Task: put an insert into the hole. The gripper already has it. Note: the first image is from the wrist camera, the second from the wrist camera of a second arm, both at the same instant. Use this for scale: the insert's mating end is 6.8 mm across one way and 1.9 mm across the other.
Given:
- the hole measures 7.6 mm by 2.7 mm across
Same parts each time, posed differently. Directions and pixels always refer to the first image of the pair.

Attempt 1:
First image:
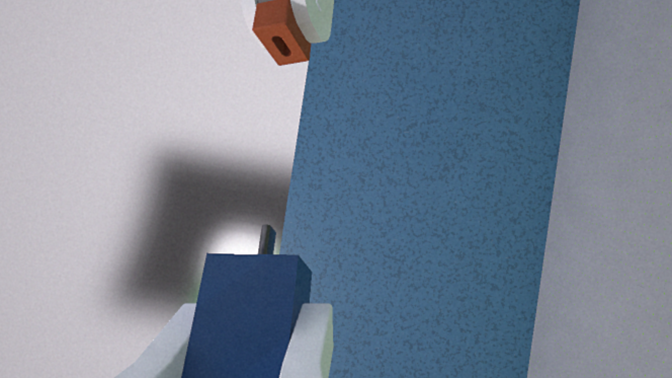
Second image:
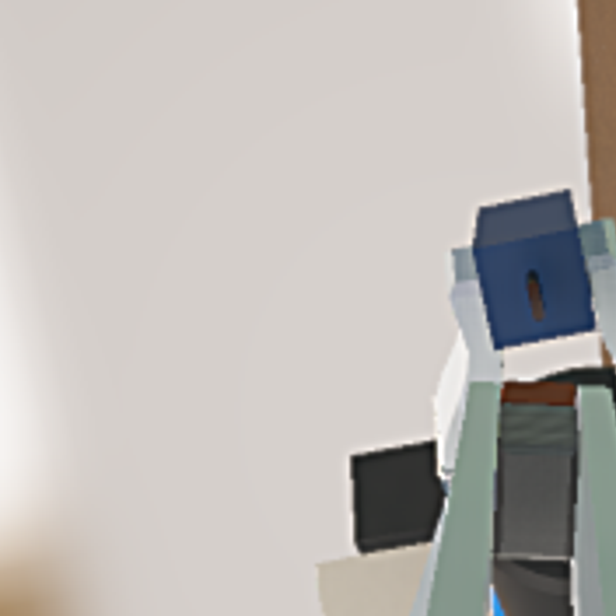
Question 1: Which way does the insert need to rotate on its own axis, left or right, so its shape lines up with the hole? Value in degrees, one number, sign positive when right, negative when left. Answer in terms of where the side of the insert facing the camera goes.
-14
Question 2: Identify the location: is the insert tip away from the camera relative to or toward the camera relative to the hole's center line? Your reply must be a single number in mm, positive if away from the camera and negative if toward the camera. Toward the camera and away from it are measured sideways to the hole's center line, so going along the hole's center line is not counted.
4.7
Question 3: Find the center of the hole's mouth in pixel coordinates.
(282, 46)
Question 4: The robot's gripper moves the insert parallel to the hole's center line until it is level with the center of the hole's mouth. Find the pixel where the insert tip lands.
(290, 60)
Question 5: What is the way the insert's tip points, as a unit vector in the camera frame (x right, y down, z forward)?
[0.02, -0.90, 0.43]
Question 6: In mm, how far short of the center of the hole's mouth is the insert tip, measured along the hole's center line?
45.6 mm

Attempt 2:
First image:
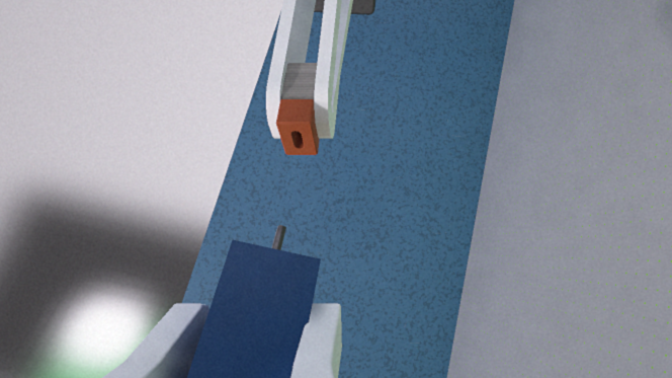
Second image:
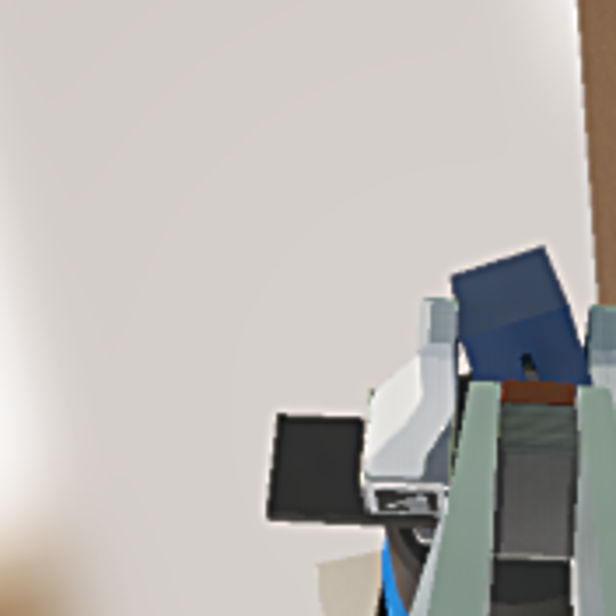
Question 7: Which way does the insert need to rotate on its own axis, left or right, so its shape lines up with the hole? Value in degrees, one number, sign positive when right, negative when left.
-19
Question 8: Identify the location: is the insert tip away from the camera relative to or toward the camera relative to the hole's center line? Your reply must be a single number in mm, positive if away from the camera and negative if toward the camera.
-3.7
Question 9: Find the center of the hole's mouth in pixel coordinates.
(297, 140)
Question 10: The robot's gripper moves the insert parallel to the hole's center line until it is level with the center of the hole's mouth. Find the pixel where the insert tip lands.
(296, 131)
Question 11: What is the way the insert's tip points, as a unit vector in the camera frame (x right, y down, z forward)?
[0.10, -0.83, 0.55]
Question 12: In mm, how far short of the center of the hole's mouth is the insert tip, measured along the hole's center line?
28.9 mm
